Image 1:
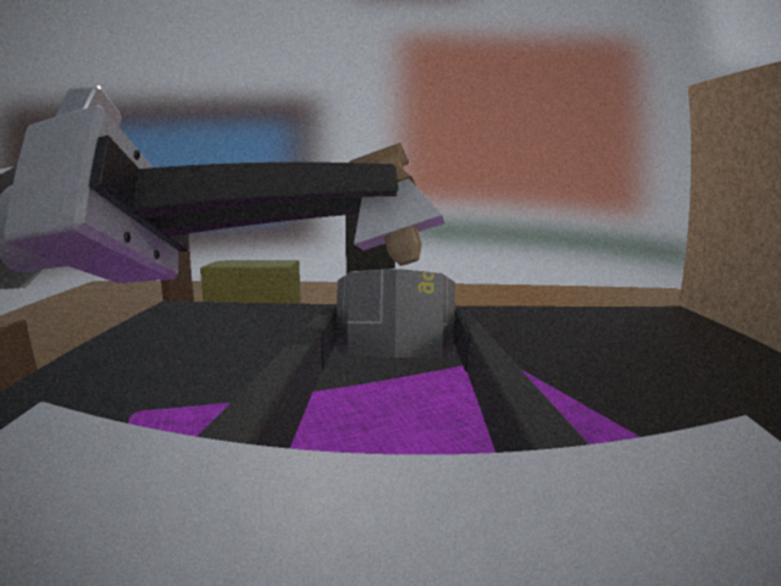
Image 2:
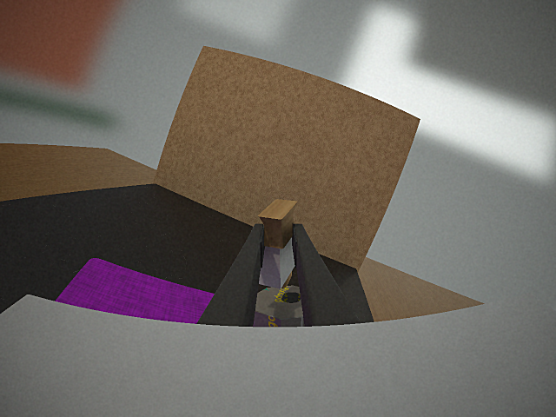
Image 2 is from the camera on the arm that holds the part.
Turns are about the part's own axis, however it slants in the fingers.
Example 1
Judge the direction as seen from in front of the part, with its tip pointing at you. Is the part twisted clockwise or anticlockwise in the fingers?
anticlockwise
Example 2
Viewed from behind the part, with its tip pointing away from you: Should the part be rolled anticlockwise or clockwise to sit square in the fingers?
anticlockwise
